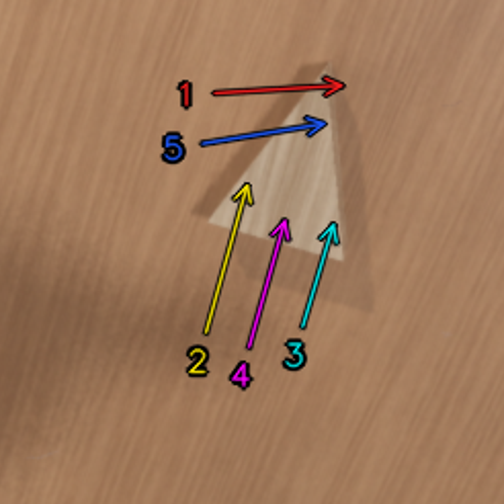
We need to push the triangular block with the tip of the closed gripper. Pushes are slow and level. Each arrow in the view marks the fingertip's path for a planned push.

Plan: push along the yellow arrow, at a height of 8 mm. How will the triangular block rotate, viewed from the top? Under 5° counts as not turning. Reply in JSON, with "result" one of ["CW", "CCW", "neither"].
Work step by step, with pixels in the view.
The push goes from (205, 333) to (247, 185).
In the view, it goes mostly up.
The center of mass is at (295, 178).
The push's line passes left of the center of mass.
Pushing up, left of the center of mass, turns it clockwise.
Answer: {"result": "CW"}
